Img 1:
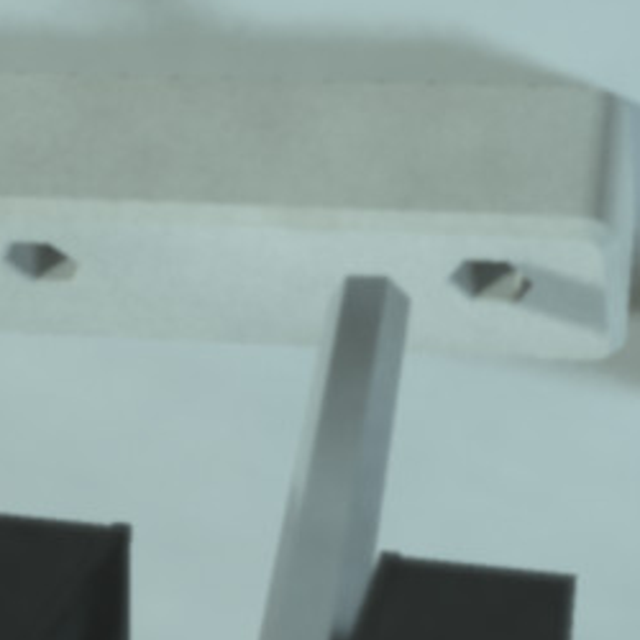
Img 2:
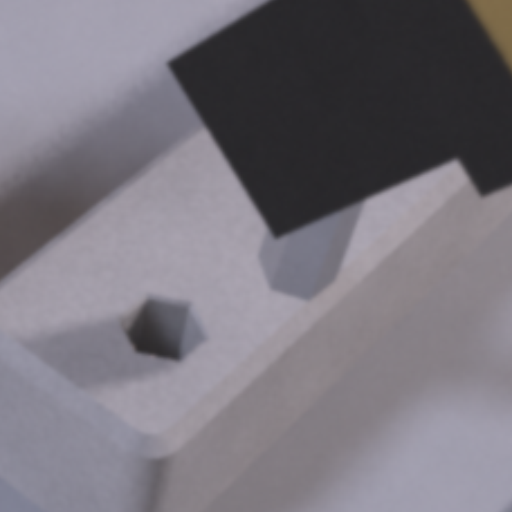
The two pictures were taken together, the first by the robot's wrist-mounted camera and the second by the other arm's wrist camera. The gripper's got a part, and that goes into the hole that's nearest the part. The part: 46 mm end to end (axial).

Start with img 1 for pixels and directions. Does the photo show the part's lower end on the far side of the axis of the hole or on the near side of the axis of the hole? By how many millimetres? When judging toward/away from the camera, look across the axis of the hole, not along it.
5.1 mm to the near side

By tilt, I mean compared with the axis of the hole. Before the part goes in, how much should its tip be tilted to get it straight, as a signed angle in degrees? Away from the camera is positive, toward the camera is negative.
-7°

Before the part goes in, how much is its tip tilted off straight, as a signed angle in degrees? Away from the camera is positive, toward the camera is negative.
+7°

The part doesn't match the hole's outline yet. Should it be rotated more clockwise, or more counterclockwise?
It should be rotated more counterclockwise.

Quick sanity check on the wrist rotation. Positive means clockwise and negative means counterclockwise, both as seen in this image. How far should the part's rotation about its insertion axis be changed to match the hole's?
-5°

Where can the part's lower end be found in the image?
(370,295)

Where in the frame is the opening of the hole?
(489,282)

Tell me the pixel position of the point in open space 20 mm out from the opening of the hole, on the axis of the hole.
(458,468)

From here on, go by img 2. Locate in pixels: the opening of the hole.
(163,327)

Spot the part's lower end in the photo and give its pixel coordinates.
(295,271)

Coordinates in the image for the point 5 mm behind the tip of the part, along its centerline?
(305,241)

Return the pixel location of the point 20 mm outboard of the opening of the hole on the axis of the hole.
(191,185)

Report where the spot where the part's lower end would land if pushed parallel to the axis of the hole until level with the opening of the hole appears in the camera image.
(283,318)

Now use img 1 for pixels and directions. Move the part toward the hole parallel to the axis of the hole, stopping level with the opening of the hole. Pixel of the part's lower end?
(385,235)

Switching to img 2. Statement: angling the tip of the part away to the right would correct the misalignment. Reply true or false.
true

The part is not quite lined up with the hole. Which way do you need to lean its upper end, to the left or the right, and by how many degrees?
To the left, 3°
